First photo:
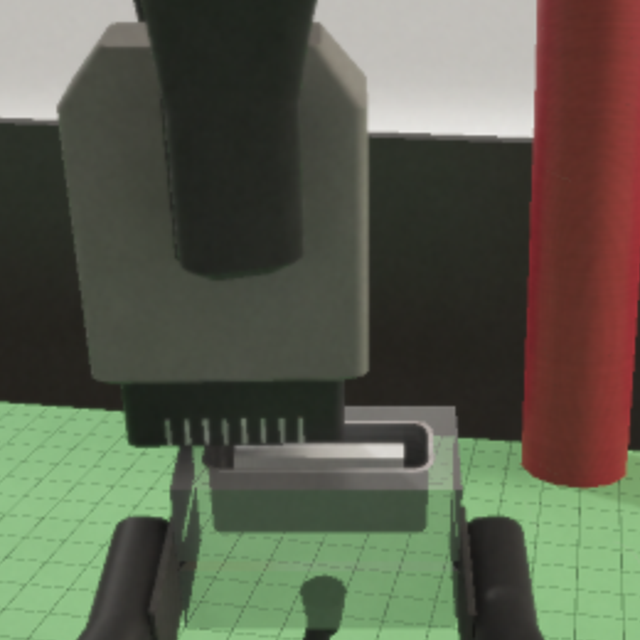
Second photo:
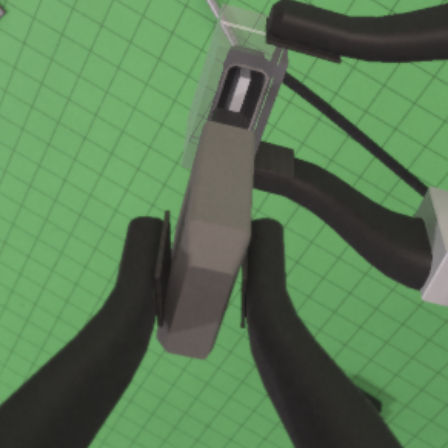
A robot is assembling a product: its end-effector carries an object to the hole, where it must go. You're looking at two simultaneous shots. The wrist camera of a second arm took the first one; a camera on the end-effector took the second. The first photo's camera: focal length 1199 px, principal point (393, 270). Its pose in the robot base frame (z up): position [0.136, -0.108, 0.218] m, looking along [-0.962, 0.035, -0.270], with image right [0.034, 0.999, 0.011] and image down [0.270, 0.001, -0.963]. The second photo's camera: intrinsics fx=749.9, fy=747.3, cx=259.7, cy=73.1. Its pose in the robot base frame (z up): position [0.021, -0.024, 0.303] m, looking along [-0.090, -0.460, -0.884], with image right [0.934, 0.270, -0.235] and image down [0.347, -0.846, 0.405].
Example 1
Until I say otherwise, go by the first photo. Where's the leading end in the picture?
(238, 427)
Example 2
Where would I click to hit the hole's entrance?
(319, 445)
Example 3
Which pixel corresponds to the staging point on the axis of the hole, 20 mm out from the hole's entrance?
(315, 303)
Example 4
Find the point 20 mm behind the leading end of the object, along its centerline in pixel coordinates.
(228, 280)
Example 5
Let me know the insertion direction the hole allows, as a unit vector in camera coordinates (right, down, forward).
[-0.01, 0.86, 0.51]
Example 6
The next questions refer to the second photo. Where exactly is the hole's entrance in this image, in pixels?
(232, 117)
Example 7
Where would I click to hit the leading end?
(217, 155)
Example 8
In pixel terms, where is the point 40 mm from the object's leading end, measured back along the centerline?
(202, 281)
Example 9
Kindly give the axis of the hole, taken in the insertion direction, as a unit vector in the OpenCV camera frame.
[-0.01, -0.49, 0.87]
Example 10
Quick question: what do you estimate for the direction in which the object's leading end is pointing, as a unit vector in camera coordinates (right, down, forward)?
[0.02, -0.48, 0.88]
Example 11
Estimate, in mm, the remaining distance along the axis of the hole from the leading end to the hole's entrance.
2.1 mm
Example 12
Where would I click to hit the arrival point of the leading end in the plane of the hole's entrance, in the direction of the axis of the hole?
(218, 149)
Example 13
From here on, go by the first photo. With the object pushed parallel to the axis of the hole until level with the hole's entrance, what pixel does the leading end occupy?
(239, 441)
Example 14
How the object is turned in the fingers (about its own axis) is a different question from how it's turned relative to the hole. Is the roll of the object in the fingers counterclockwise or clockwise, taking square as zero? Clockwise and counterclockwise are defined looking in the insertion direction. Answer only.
Clockwise
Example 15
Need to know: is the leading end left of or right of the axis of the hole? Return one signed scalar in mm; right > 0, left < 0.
-9.5
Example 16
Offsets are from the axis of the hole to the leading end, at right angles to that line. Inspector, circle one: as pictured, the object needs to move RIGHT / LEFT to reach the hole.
Right
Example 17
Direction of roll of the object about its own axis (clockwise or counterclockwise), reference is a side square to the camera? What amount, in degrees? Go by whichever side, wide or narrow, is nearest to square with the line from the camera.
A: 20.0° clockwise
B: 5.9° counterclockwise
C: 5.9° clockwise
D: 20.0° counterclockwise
C
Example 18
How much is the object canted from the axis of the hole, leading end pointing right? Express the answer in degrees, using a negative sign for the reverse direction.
-0.3
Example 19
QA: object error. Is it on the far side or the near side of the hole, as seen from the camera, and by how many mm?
Far side, 1.8 mm
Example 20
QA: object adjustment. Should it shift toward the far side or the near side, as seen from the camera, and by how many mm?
Near side, 1.8 mm
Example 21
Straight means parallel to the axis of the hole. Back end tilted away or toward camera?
away
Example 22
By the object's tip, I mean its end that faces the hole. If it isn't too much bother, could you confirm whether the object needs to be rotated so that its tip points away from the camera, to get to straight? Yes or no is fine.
Yes
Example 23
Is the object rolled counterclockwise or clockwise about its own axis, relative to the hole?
Counterclockwise
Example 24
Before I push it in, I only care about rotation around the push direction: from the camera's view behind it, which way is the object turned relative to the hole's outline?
Counterclockwise
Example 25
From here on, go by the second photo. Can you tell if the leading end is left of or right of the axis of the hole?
Left
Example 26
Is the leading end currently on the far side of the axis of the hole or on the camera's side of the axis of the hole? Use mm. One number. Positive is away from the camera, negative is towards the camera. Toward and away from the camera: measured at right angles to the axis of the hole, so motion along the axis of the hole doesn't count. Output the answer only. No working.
9.2
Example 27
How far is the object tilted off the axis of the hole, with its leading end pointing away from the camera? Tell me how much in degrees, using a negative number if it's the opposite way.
0.5
